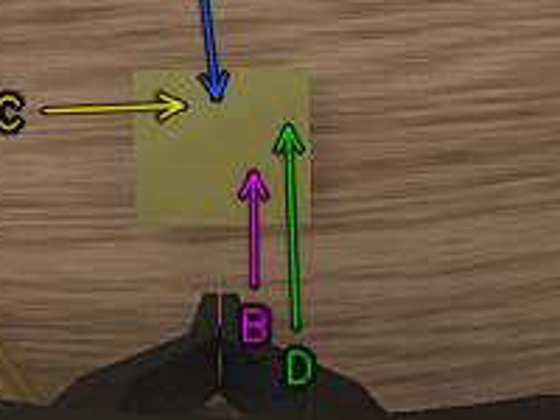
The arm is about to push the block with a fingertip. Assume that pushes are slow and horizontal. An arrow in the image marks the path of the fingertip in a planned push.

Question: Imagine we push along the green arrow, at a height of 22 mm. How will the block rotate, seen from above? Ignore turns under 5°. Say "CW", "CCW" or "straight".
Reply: CCW
